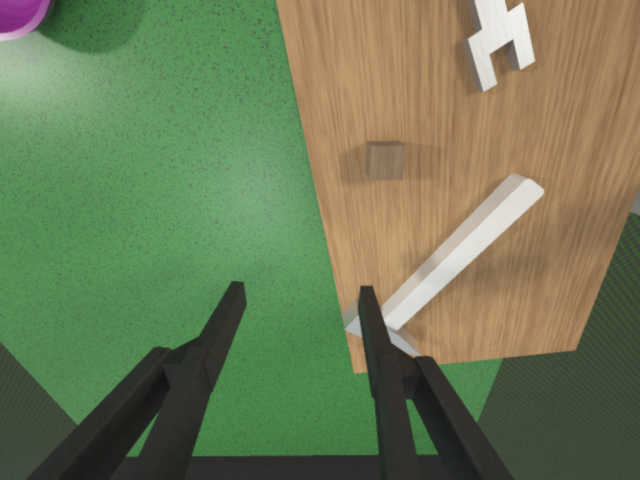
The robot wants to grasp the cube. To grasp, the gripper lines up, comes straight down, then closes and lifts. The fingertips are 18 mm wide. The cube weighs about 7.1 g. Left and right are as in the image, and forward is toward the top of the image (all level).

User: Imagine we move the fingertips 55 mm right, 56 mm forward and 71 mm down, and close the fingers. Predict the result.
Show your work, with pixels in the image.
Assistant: Open fingertips: (338, 169) and (430, 172)
Their height above the table: 12 mm
Way in: clear.
The fingers overlap it by 11 mm from their tips.
Width at the pads: 22 mm
Once gripped, the pads press on it head-on.
Weight: about 7.1 g
Center of mass: (384, 160), 7 mm horizontally from the middle of where it's gripped
The pads can hold that.
Answer: It's held firmly, and lifts cleanly.
